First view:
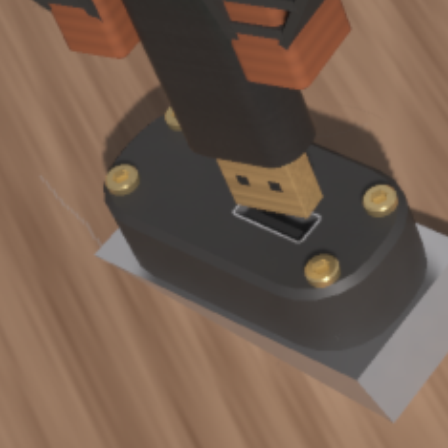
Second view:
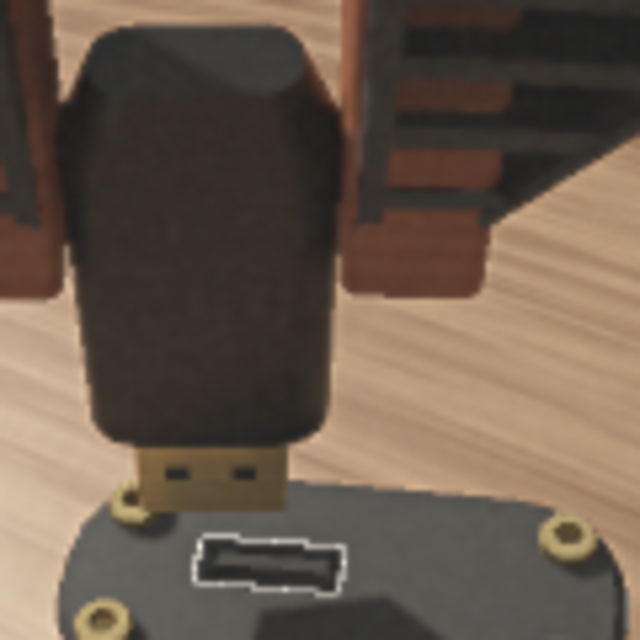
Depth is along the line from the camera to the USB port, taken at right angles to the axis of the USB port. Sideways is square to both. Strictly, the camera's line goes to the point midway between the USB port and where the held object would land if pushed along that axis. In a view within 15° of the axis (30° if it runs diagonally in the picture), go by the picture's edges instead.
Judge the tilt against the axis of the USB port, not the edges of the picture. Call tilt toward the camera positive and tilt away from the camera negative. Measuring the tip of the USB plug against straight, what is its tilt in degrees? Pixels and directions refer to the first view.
+7°

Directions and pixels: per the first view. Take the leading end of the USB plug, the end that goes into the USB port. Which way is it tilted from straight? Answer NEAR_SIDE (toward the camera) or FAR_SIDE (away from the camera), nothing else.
NEAR_SIDE

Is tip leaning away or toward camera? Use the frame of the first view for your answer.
toward

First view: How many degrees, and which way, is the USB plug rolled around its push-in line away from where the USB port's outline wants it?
9° counterclockwise.

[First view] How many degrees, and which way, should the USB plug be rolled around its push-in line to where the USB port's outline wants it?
9° clockwise.

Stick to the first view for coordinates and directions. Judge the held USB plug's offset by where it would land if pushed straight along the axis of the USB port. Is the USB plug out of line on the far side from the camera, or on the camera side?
On the camera side, 4.4 mm.

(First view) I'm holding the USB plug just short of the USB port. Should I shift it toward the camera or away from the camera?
I should shift it away from the camera.

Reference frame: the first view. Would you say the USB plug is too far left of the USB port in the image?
No
